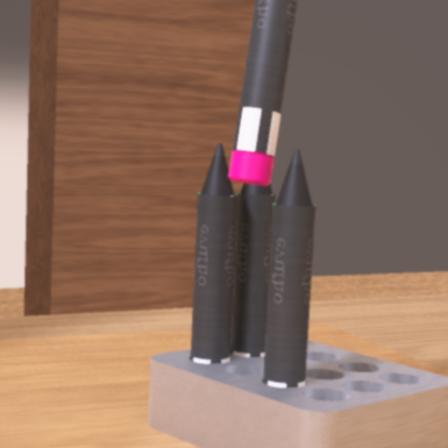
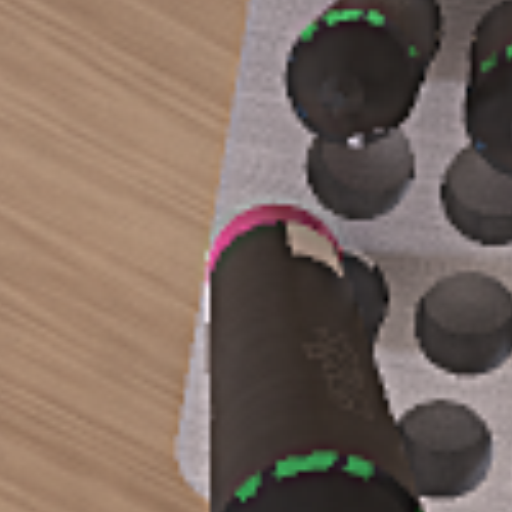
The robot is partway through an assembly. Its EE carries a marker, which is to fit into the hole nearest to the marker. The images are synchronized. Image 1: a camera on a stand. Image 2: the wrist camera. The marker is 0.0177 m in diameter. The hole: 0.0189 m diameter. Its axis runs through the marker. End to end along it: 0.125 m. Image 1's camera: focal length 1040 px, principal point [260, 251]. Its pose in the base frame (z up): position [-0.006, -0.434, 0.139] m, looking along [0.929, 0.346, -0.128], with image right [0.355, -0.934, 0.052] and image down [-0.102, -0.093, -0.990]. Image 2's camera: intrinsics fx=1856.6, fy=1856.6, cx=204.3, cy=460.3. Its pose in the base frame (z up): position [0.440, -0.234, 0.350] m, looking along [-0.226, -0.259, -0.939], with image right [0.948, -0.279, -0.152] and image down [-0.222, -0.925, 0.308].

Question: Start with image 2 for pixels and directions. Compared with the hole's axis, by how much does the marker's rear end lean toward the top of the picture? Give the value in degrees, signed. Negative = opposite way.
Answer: -1
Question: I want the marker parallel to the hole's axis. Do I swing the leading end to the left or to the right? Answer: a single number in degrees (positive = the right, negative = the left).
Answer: 9
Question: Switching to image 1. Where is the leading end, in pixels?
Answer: [248, 182]
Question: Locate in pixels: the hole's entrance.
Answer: [245, 369]
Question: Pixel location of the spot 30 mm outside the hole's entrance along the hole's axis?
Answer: [249, 301]
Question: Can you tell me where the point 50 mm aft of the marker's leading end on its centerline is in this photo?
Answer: [267, 64]
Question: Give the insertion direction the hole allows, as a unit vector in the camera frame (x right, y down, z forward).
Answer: [-0.05, 0.99, 0.13]
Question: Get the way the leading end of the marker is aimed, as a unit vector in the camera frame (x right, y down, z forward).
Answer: [-0.15, 0.99, 0.01]
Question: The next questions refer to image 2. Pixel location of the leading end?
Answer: [275, 268]
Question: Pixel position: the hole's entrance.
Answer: [360, 166]
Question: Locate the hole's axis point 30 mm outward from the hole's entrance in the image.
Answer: [346, 197]
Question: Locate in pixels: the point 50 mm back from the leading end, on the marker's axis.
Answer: [292, 374]
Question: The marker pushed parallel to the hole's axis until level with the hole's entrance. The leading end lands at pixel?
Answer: [329, 169]
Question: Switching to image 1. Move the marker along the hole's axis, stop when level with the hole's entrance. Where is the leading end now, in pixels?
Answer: [239, 372]
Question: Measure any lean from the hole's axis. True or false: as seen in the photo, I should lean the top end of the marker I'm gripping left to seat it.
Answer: True
